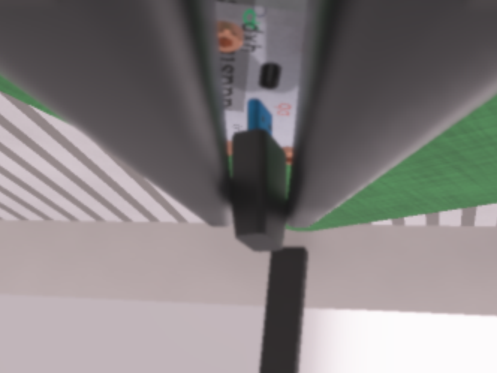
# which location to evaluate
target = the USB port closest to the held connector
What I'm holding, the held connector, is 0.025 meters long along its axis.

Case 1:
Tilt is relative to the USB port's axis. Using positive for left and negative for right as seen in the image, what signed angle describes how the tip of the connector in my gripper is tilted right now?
5°

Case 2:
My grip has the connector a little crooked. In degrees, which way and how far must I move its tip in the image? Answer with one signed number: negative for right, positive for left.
-5°

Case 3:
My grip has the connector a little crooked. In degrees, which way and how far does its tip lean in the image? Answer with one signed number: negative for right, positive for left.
5°

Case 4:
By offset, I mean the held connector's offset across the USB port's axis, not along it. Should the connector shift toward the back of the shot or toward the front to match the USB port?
Toward the front

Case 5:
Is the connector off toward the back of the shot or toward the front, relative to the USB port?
Toward the back

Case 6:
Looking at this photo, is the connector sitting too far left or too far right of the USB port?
It's sitting too far left.

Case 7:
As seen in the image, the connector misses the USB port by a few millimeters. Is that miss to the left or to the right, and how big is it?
To the left, 1 mm

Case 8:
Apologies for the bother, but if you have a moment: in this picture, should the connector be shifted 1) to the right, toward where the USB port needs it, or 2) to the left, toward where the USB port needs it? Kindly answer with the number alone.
1

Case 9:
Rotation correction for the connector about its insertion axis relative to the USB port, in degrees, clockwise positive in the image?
+25

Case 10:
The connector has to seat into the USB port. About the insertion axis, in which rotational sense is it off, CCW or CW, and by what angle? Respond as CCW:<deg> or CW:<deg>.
CCW:25

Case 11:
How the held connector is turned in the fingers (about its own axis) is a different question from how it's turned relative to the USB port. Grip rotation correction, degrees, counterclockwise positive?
-21°

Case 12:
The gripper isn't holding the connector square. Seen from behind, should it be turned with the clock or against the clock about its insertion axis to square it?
It should be turned with the clock.

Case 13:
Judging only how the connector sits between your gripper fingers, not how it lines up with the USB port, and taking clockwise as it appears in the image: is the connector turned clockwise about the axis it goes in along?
No
